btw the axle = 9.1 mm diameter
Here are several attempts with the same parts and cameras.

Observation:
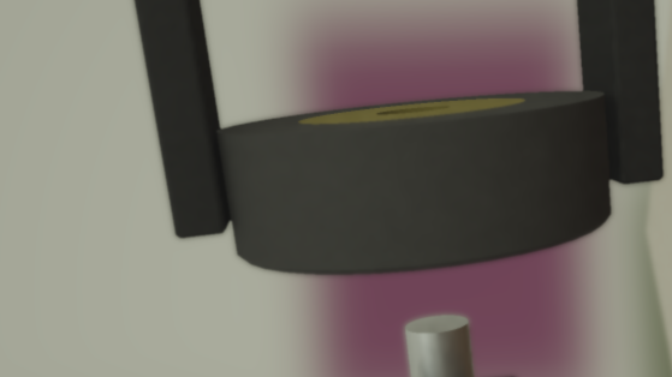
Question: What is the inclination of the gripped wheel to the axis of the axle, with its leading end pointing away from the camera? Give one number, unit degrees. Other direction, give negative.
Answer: 0
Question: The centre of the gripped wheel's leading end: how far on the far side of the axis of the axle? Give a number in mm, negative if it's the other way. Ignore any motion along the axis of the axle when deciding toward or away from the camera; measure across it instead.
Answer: 0.0
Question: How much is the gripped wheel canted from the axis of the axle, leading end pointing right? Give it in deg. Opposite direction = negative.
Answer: 0
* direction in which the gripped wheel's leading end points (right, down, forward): [0.09, 0.97, 0.24]

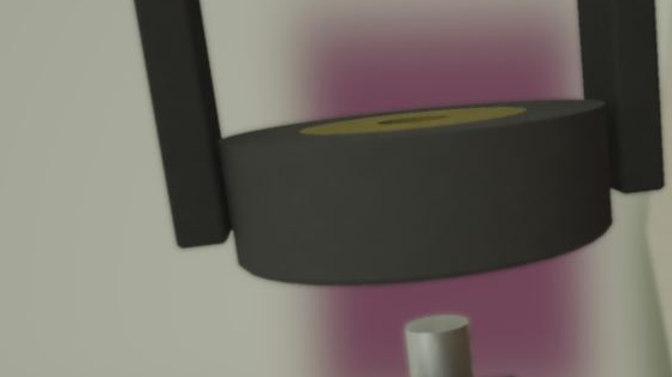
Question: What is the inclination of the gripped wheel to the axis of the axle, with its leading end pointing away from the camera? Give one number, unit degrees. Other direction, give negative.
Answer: 0
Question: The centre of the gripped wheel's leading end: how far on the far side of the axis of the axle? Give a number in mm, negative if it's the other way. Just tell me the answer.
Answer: -0.2
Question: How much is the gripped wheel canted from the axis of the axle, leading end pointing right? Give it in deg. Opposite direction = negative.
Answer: 0
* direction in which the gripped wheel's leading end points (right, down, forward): [0.09, 0.97, 0.24]

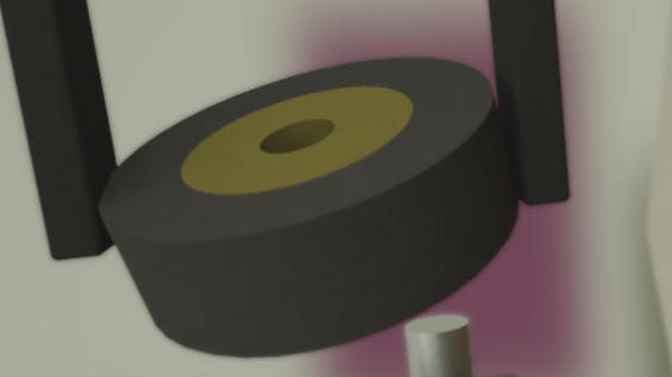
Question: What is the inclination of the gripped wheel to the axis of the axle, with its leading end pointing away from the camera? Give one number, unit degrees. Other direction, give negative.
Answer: +17
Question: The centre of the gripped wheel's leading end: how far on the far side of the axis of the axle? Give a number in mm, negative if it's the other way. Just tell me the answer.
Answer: -0.6
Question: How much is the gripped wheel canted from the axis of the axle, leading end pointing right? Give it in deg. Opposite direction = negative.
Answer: +10
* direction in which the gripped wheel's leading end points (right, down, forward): [0.21, 0.82, 0.52]

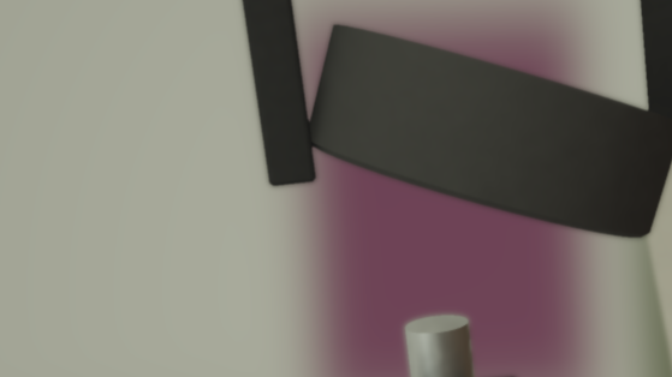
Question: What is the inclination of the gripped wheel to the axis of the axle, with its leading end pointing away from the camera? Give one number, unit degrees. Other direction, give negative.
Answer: -3
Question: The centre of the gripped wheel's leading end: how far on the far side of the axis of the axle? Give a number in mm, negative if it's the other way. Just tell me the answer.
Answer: +8.2
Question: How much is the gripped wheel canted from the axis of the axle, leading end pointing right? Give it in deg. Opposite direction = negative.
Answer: -21
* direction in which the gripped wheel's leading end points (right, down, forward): [-0.27, 0.95, 0.17]
